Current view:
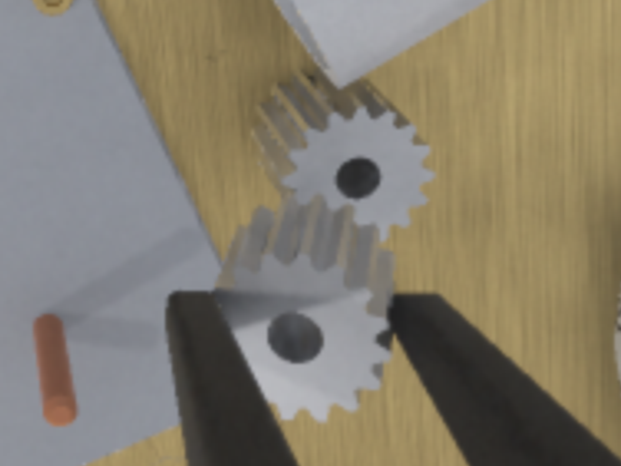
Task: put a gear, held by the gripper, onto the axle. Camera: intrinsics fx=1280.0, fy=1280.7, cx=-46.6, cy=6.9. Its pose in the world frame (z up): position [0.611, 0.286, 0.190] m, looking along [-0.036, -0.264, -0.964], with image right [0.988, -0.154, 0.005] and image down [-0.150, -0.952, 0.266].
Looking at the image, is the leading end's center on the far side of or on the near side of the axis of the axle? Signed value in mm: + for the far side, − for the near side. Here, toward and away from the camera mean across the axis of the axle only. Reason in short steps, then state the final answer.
Leading end at (311, 269), axle at (61, 415)
Gap along the axis ≈ 7.9 mm
Pushed straight on, it lands at (295, 243)
Its miss has a component of 94.5 px to the near side
Scale that way ≈ 6.33 px/mm
Offset = 94.5 / 6.33 = 14.9 mm
Answer: -14.9

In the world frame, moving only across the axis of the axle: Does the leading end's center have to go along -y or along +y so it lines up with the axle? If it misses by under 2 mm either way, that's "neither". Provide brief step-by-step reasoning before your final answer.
Move right ≈ -39.0 mm, along [0.98, 0.18, 0.00]
Move to the far side ≈ 14.9 mm, along [0.18, -0.98, 0.00]
y: -39.0 × 0.18 + 14.9 × -0.98 = -21.6 mm
Answer: -y

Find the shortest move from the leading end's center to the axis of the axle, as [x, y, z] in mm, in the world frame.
[-35.6, -21.7, 0.0]

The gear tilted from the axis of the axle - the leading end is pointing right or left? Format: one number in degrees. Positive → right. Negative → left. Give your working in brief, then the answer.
Leading end at (311, 269)
20 mm back along its center line: (295, 338)
If it were straight, that would be at (357, 348)
The difference has a component of 55.6 px left
At about 8.6 px/mm, that's 55.6 / 8.6 = 6.5 mm
Its rear end leans asin(6.5 / 20) = 19° that way, so its leading end points right
Answer: 19

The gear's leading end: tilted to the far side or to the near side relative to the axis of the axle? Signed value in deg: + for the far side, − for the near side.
9

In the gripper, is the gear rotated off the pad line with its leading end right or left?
right
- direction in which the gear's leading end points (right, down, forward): [0.35, -0.22, 0.91]
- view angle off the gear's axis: 24°
